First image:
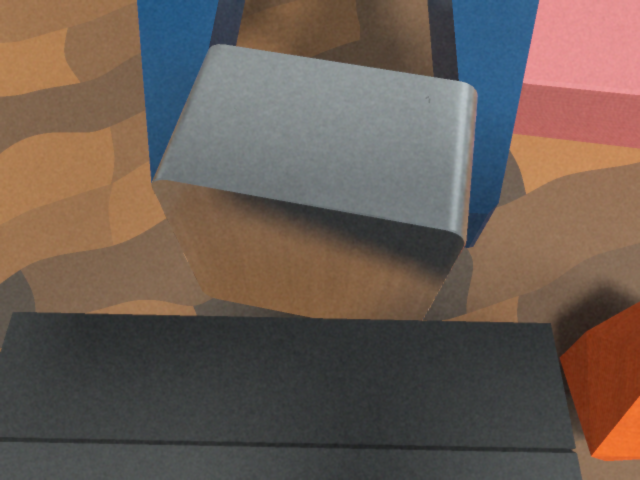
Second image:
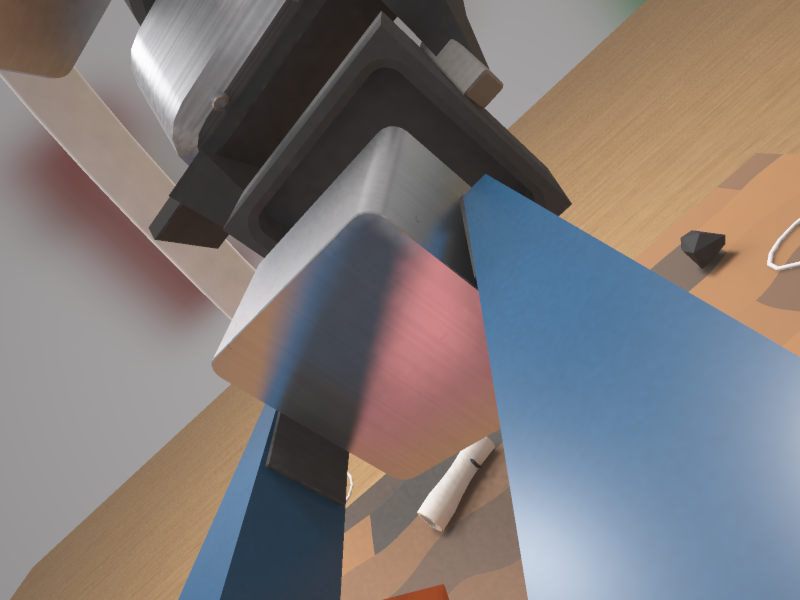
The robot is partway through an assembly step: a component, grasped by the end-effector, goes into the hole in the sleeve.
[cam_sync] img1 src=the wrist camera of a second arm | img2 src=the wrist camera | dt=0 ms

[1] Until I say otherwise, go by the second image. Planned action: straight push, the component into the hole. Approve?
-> No. Tilt the component's tail end 7.4° right and 7.4° towards the camera, pivoting on its leading end. Shift the component 1.4 mm left and 3.4 mm towards the camera. Then guide it straight in.
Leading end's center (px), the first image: [305, 272]
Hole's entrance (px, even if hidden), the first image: [291, 380]
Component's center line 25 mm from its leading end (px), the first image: [332, 159]
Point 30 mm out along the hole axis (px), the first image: [298, 210]
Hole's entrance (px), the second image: [396, 217]
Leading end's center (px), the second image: [405, 272]
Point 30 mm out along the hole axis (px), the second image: [398, 285]
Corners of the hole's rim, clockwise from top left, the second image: [383, 59], [544, 206], [405, 336], [249, 227]
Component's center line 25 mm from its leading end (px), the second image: [390, 363]
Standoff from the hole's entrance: 19.5 mm
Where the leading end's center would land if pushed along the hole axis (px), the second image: [402, 230]
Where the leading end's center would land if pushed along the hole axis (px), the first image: [302, 386]

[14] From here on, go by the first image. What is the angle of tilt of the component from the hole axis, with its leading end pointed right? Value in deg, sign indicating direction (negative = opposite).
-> -10.5

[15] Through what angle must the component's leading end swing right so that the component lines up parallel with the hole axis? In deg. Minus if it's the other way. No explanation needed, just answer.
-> 10.5
